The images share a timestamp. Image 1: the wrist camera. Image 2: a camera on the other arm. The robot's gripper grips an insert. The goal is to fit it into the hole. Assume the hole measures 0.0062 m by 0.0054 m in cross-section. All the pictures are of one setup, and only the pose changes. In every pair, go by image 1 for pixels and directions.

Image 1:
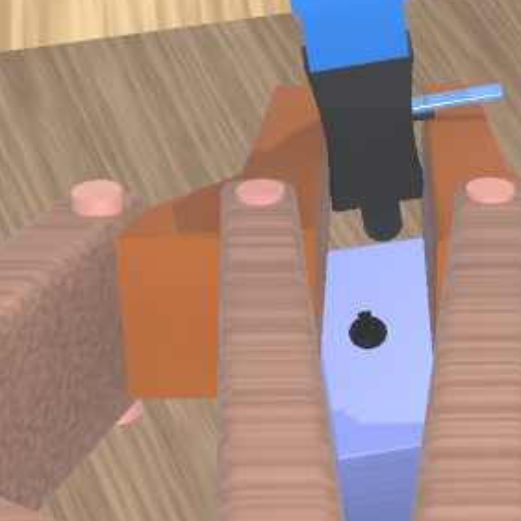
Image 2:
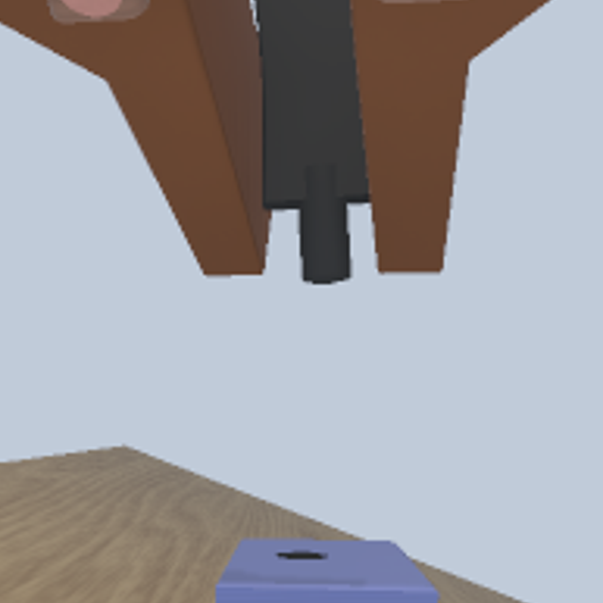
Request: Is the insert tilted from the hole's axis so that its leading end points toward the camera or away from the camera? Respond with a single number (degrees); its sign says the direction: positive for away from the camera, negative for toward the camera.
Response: 1

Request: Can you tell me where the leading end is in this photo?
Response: [383, 226]

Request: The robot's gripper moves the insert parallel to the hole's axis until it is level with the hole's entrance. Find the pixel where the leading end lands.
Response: [382, 339]

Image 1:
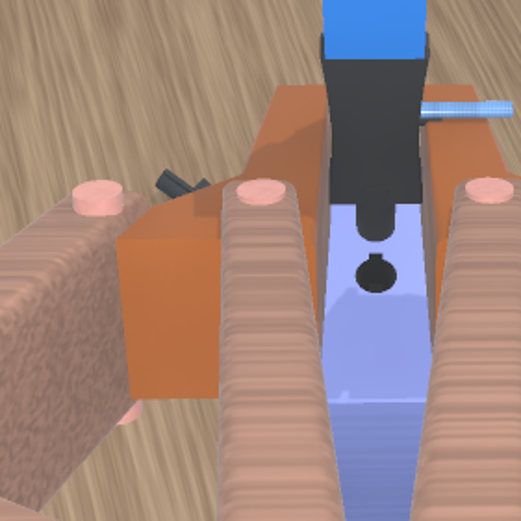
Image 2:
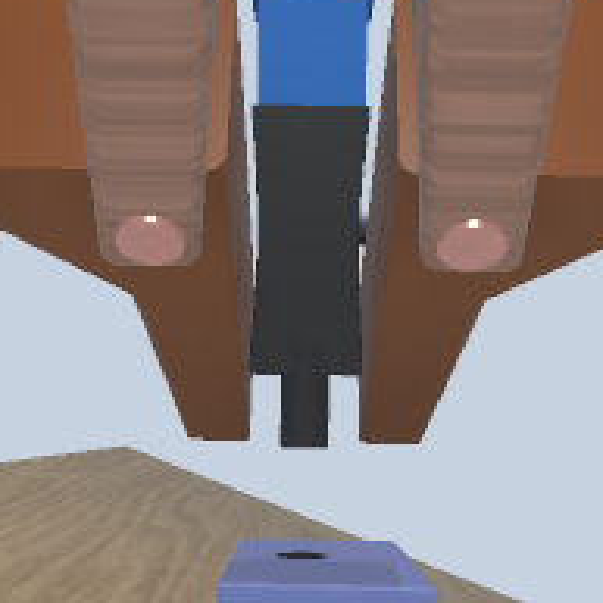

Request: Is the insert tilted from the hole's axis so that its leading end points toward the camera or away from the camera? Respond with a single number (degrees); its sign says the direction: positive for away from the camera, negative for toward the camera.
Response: 0

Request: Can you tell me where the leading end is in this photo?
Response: [375, 227]

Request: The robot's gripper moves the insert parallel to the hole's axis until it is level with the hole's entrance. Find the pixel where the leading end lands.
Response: [376, 275]

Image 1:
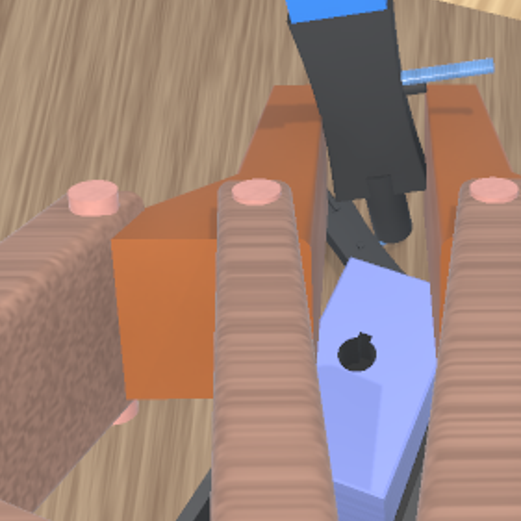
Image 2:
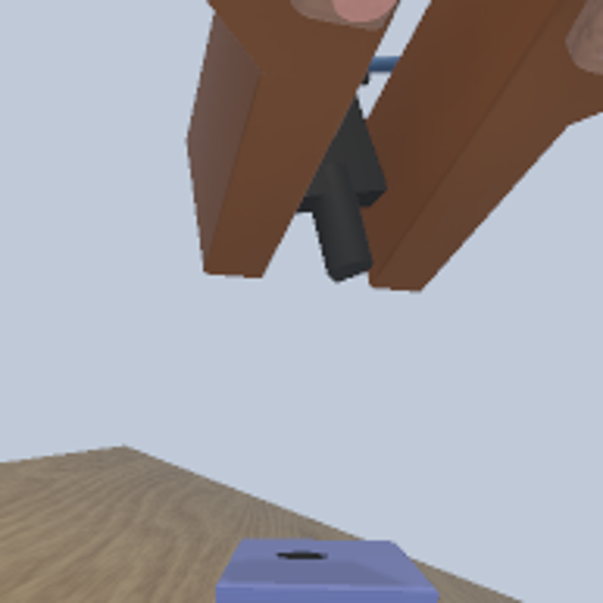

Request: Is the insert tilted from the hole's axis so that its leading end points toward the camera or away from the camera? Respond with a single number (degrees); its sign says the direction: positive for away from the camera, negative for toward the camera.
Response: -14

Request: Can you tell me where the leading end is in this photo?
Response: [393, 231]

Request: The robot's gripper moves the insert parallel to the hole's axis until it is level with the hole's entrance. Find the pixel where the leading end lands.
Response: [393, 348]

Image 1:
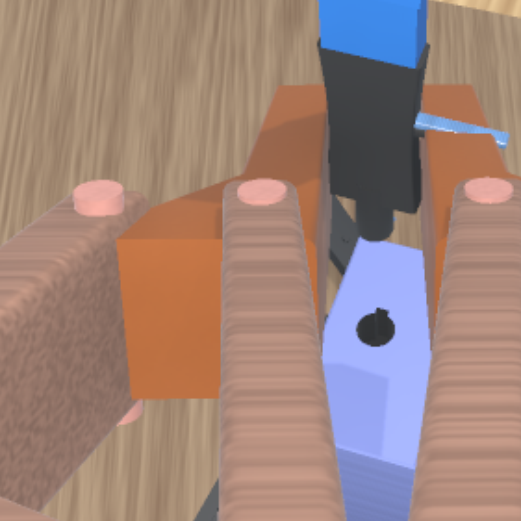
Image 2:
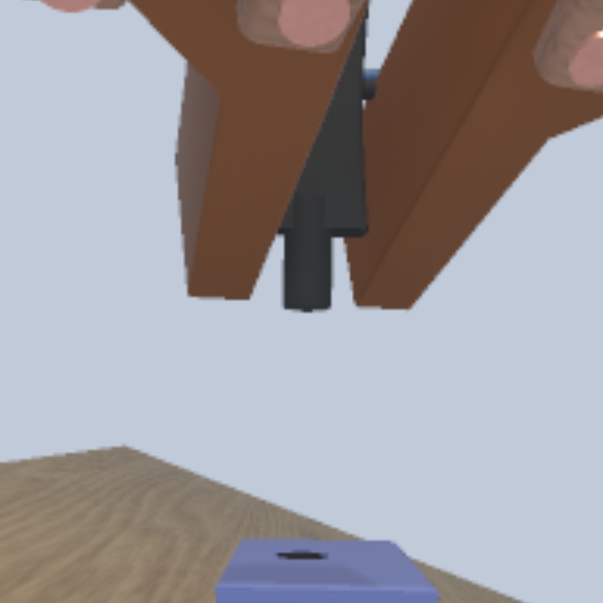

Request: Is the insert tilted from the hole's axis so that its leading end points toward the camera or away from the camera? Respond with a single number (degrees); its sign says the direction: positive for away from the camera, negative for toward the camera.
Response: 0

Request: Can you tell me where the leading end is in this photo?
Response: [374, 227]

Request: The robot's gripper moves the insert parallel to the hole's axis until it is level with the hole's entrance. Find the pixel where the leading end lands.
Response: [375, 330]

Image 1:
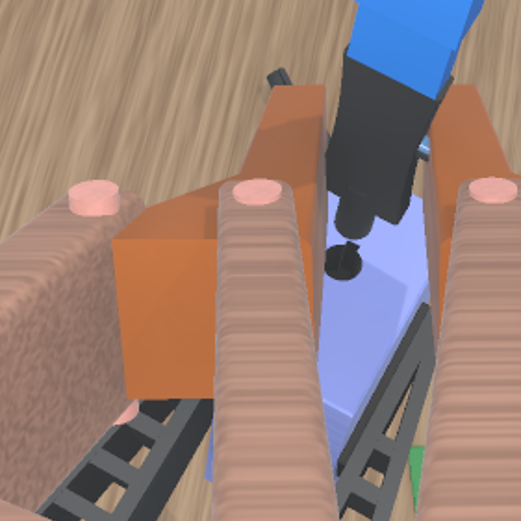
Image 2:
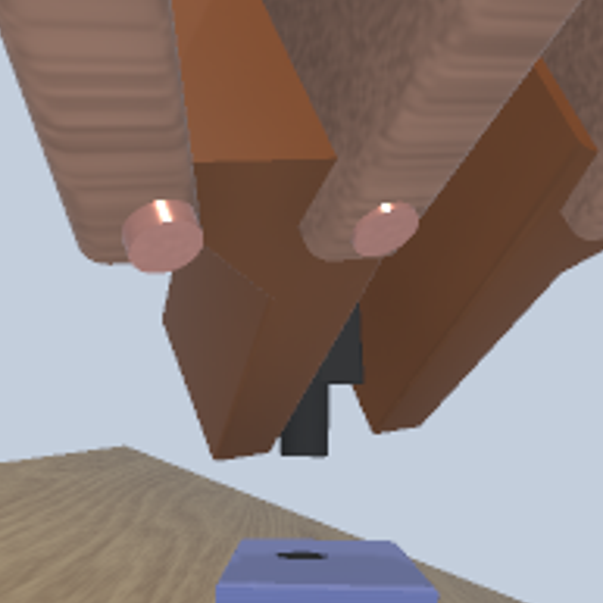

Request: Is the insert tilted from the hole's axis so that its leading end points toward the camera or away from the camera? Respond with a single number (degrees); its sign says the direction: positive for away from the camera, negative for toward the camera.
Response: 0

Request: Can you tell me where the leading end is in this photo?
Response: [352, 224]

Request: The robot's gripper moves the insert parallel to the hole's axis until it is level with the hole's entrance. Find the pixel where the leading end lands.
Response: [341, 262]
